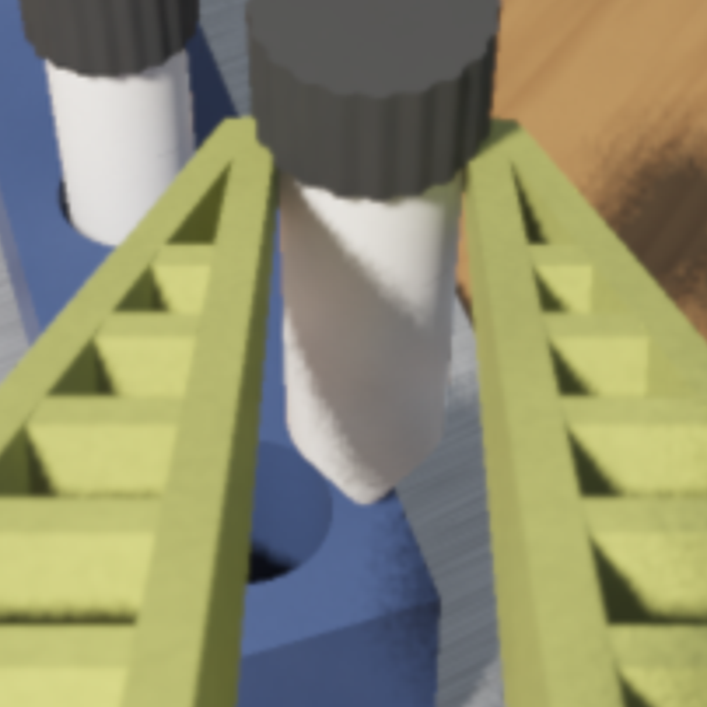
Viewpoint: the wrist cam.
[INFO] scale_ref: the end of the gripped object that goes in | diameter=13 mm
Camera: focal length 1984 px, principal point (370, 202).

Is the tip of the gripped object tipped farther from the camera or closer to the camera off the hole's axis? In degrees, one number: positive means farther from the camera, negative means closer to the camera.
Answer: +4

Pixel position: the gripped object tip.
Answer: (365, 487)

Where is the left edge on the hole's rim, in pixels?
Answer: (158, 514)

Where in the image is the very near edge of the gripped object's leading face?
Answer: (366, 503)

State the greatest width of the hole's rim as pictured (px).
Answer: 174

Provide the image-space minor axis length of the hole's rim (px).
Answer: 143

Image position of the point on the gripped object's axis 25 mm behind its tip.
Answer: (368, 315)

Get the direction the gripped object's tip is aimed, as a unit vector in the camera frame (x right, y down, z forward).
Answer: [-0.01, 0.63, 0.77]

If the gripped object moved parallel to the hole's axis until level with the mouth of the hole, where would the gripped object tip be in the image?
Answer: (365, 505)

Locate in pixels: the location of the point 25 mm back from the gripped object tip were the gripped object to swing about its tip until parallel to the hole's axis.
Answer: (364, 295)
